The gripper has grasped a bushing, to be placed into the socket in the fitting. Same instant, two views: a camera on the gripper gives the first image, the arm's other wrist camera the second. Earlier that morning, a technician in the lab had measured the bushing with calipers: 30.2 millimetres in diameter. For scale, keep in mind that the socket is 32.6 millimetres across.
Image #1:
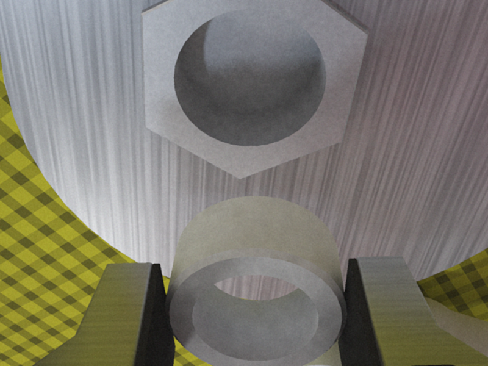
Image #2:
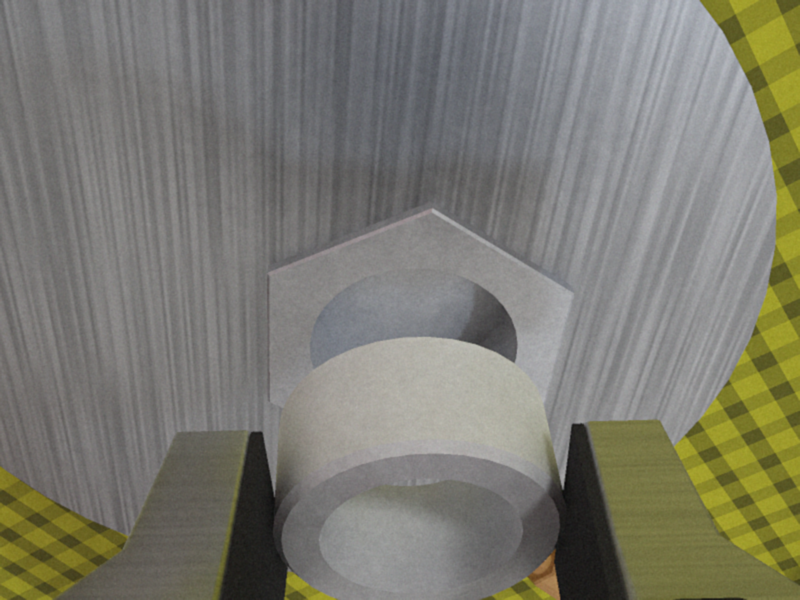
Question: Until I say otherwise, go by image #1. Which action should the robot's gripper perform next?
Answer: Tilt the bushing's rear end 3° to the right and 4° further from the camera, pivoting on its leading end. Move the bushing 19 mm nearer to the camera. Then guide it straight in.
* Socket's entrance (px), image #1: (250, 83)
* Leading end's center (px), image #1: (256, 261)
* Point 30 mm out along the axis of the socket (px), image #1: (252, 167)
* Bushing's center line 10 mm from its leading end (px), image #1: (255, 301)
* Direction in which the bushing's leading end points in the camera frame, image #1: [0.04, -0.57, 0.82]
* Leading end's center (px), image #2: (412, 431)
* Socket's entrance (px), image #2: (413, 351)
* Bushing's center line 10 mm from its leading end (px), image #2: (418, 505)
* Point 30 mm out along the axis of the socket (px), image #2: (417, 504)
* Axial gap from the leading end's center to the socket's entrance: 34 mm
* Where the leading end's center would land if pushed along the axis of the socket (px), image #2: (408, 255)
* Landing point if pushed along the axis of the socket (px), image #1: (253, 154)
